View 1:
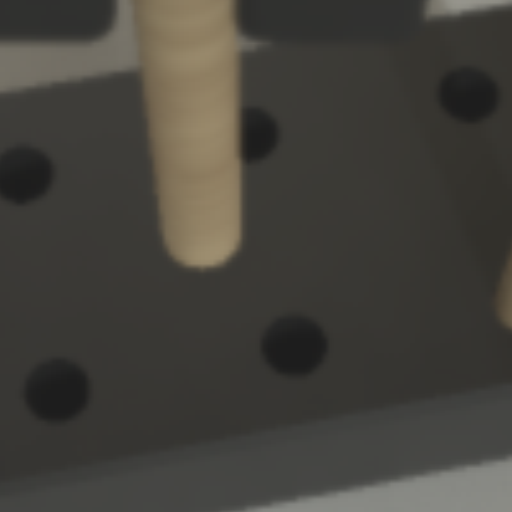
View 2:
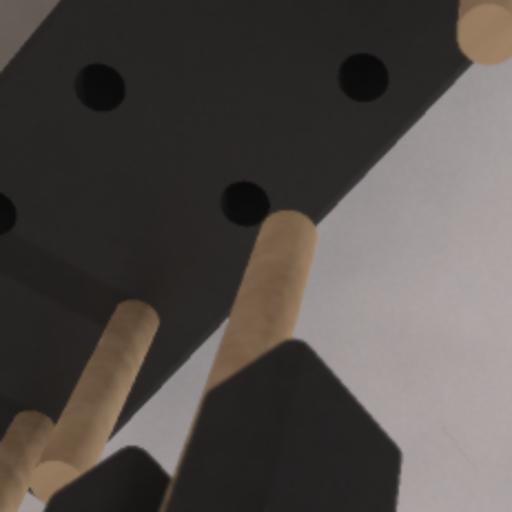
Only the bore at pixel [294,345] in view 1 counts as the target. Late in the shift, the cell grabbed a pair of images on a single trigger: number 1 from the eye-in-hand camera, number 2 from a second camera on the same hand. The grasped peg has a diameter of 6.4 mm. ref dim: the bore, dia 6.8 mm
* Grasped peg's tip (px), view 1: (201, 231)
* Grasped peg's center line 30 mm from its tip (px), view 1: (187, 50)
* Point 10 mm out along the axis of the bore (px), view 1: (296, 311)
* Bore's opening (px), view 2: (363, 77)
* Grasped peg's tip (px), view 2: (288, 236)
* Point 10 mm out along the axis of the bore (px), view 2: (356, 103)
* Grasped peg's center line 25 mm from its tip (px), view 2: (254, 348)
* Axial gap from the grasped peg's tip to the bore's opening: 34.8 mm
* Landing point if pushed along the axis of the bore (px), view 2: (323, 125)
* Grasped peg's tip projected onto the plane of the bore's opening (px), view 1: (212, 365)

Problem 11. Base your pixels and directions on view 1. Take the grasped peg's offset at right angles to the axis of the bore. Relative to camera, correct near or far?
Far

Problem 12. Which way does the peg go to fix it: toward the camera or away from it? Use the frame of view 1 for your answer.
Away from the camera, 2.1 mm.

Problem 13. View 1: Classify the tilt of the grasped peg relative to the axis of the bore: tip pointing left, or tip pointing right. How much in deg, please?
0 degrees

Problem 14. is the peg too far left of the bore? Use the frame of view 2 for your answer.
yes

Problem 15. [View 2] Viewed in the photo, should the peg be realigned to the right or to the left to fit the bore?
Right
